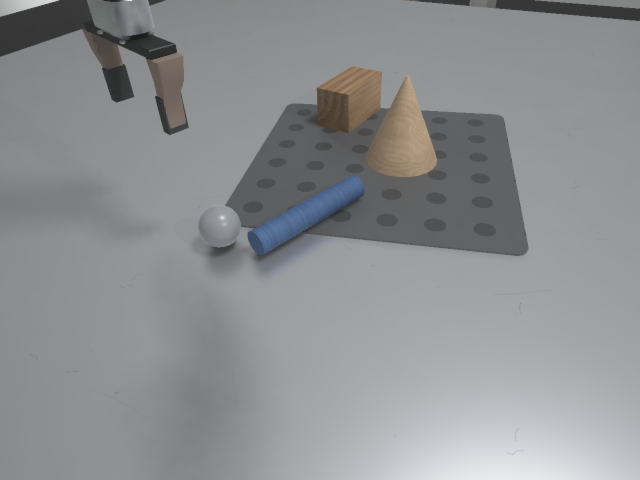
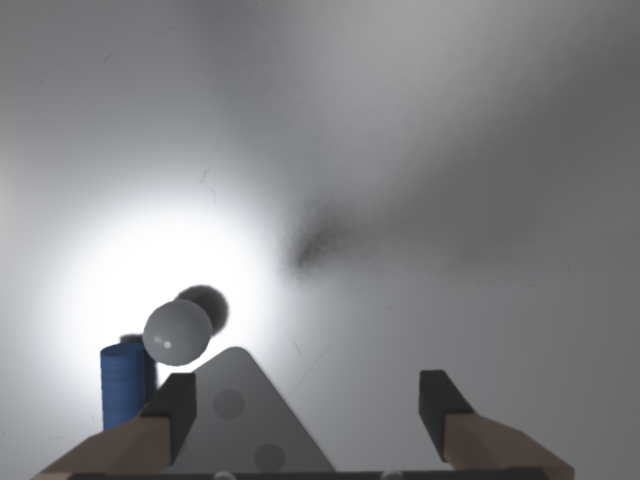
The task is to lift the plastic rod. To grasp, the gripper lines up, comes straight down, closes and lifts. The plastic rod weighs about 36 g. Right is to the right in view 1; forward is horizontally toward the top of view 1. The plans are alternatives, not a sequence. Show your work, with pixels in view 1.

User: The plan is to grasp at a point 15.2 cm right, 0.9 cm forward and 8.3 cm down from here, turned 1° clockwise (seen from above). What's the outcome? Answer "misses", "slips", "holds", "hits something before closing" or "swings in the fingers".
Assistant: Open fingertips: [316, 176] and [376, 208]
Their height above the table: 1.1 cm
Way in: clear.
The fingers overlap it by 1.0 cm from their tips.
Width at the pads: 2.0 cm
Once gripped, the pads press on it about 5° from head-on.
Weight: about 36 g
Center of mass: [309, 212], 4.3 cm horizontally from the middle of where it's gripped
The pads can hold that.
Answer: holds

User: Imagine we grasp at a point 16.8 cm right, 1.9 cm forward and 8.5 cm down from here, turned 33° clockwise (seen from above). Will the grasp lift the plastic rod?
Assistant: Open fingertips: [352, 166] and [373, 210]
Their height above the table: 0.9 cm
Way in: clear.
The fingers overlap it by 1.2 cm from their tips.
They meet a corner or a slope.
That's too steep for friction to hold.
Answer: No
